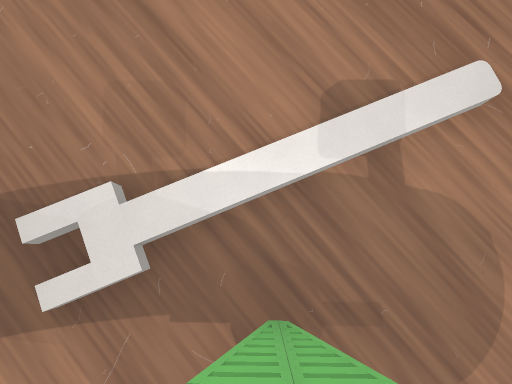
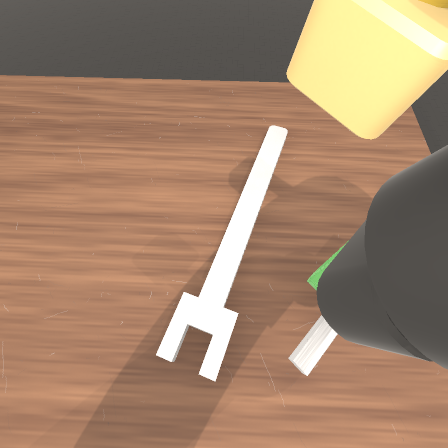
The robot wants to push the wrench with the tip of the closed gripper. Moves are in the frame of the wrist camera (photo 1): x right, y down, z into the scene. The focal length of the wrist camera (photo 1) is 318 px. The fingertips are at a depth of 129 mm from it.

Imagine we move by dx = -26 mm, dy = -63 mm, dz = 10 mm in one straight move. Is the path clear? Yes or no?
No
